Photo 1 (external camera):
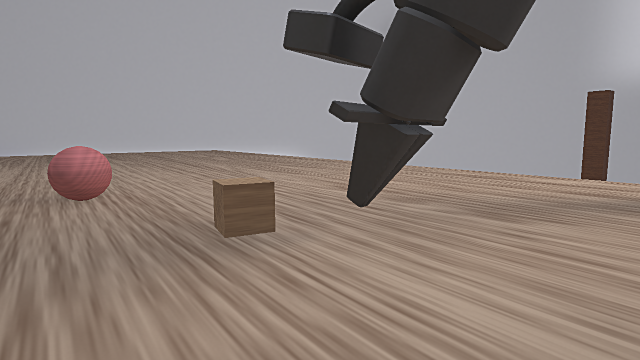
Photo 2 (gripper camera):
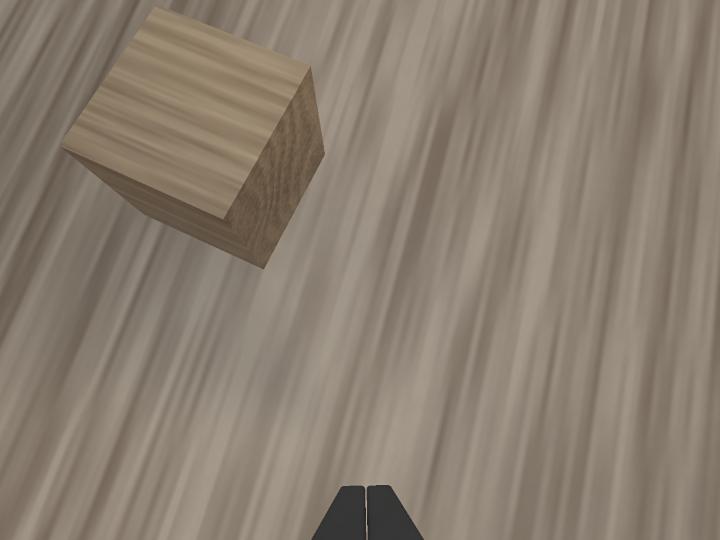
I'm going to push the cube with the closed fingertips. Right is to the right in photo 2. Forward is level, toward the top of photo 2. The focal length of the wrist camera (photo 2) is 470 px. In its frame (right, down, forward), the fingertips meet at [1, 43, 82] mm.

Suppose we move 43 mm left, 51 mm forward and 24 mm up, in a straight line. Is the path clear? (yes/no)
yes

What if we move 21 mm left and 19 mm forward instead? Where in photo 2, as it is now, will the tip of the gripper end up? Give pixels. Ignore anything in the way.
[253, 403]

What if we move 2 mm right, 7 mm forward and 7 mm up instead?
[376, 475]

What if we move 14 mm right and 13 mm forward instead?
[443, 432]
